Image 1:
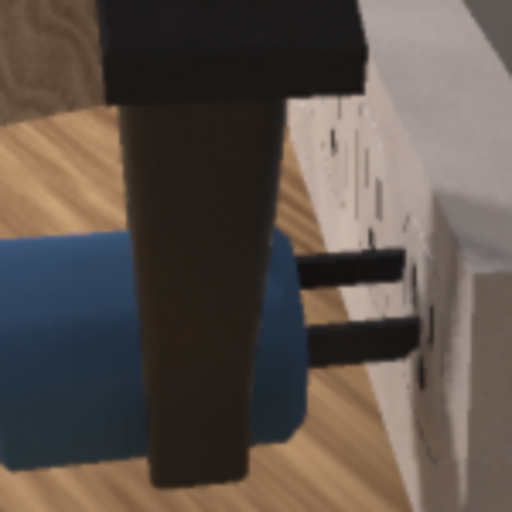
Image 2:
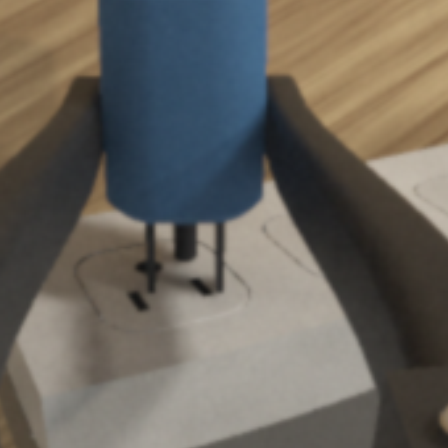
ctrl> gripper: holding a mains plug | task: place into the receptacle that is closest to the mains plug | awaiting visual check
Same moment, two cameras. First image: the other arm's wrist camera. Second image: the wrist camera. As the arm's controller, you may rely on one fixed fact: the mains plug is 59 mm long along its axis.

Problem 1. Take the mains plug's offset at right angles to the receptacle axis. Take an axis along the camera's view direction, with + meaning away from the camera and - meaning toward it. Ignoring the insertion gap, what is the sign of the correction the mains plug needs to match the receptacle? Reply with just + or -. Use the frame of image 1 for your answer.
-
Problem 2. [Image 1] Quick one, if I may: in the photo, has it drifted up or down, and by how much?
Up, 2.7 mm
